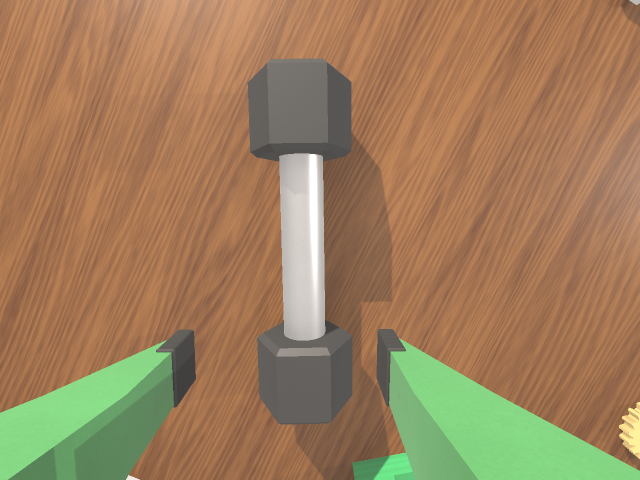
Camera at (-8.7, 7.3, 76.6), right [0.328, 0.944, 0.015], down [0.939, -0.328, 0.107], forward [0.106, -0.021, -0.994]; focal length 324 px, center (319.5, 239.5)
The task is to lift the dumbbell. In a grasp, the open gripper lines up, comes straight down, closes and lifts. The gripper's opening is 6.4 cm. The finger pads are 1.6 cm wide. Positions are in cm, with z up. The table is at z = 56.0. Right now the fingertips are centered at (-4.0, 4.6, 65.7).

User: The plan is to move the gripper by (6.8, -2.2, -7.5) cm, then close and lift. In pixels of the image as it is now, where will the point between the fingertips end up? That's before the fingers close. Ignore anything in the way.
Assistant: (300, 410)

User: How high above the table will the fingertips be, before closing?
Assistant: 2.2 cm

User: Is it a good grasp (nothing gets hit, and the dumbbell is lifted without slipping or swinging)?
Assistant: No

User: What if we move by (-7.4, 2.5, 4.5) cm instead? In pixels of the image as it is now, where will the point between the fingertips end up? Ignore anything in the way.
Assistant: (258, 70)

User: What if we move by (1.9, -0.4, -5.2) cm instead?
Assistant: (299, 344)

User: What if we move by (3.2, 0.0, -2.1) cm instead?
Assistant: (315, 398)

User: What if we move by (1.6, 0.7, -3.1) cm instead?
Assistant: (319, 349)
